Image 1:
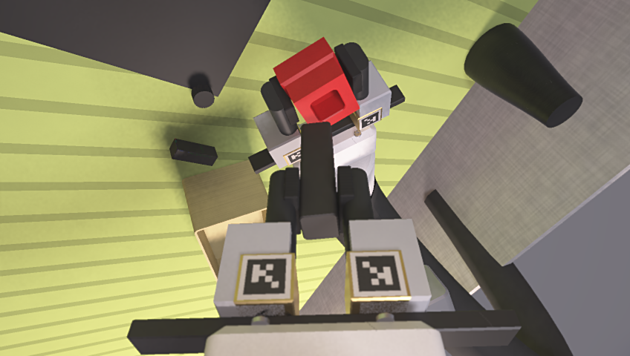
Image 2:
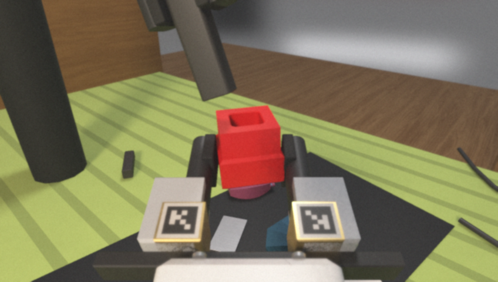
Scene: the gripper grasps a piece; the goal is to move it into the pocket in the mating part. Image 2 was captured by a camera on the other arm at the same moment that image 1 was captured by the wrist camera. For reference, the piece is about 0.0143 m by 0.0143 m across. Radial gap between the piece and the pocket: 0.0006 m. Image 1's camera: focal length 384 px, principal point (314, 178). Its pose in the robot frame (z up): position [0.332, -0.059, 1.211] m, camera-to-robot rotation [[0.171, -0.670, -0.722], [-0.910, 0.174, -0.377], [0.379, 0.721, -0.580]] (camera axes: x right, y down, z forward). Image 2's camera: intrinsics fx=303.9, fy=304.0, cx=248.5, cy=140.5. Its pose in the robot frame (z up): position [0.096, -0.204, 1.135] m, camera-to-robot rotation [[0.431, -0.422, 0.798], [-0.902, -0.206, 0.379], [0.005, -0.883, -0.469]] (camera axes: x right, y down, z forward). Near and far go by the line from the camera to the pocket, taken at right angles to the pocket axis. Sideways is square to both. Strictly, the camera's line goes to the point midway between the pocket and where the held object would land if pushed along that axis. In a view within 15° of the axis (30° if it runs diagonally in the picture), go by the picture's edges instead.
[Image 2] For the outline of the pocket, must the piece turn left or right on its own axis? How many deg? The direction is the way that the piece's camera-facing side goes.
right, 18°

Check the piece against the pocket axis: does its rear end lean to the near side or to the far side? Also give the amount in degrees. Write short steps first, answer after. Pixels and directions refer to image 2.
If it were straight, the piece would be seen about 70° from end-on
It's seen about 86° from end-on
Its rear end leans 86 - 70 = 16° to the far side, so its leading end points to the near side
=> far side, 16°

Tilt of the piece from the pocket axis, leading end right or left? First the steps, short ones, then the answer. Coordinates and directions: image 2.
Leading end at (220, 95)
30 mm back along its center line: (197, 30)
If it were straight, that would be at (214, 26)
The difference has a component of 17.9 px left
At about 2.35 px/mm, that's 17.9 / 2.35 = 7.6 mm
Its rear end leans asin(7.6 / 30) = 15° that way, so its leading end points right
=> right
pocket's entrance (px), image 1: (328, 106)
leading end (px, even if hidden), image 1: (317, 133)
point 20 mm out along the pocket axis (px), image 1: (343, 133)
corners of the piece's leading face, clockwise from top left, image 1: (301, 124), (329, 121), (332, 143), (305, 146)
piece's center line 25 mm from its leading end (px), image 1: (318, 168)
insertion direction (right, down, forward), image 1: [-0.34, -0.75, 0.57]
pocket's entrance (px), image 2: (245, 118)
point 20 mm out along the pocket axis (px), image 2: (243, 78)
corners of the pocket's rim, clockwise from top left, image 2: (228, 113), (258, 110), (264, 123), (231, 126)
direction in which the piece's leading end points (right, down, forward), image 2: [0.31, 0.92, 0.24]
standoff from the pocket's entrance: 12.6 mm
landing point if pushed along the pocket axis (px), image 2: (222, 120)
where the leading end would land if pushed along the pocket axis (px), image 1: (308, 116)
